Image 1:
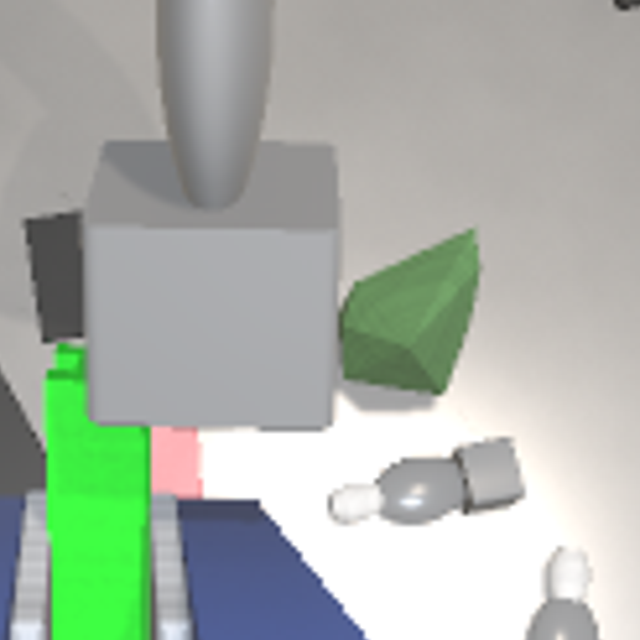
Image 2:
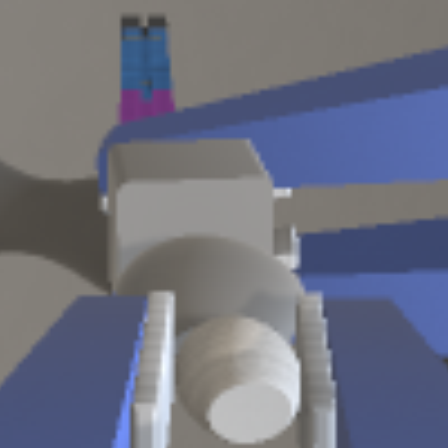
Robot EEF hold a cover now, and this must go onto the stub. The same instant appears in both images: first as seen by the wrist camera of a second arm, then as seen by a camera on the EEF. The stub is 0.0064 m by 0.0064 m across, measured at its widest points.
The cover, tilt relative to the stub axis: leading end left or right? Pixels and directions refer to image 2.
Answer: left
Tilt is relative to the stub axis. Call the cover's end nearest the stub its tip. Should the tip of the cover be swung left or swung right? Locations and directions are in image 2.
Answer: It should be swung right.
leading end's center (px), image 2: (180, 208)
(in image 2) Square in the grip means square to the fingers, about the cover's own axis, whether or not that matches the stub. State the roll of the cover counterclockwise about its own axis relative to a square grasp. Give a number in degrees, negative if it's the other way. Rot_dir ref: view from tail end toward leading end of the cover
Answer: -0.1
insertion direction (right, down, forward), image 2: [-0.09, -0.24, 0.97]
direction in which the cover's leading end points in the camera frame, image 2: [-0.17, -0.25, 0.95]
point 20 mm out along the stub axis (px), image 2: (153, 355)
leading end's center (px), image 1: (213, 374)
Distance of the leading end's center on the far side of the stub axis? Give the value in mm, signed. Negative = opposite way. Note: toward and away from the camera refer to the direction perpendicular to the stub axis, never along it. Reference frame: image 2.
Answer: -7.7
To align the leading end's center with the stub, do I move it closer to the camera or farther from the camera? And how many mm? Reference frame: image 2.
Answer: farther, 7.7 mm
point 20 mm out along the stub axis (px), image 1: (95, 73)
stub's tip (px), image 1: (98, 363)
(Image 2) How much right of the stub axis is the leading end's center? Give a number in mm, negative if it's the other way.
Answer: 3.6
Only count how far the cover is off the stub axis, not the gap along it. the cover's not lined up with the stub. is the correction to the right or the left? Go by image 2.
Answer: to the left
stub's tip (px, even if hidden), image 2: (150, 275)
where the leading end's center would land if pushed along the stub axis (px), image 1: (213, 385)
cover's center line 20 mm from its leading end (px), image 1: (215, 80)
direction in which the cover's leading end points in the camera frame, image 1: [0.02, 0.92, 0.38]
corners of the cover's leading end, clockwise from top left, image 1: (108, 320), (329, 326), (334, 435), (84, 427)
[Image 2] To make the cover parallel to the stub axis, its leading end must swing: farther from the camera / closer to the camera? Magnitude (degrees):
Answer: farther, 0.5°
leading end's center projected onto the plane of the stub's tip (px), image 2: (180, 205)
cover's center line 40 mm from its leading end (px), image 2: (237, 374)
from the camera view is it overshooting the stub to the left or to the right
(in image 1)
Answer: to the right
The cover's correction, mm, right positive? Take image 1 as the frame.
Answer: -7.7 mm
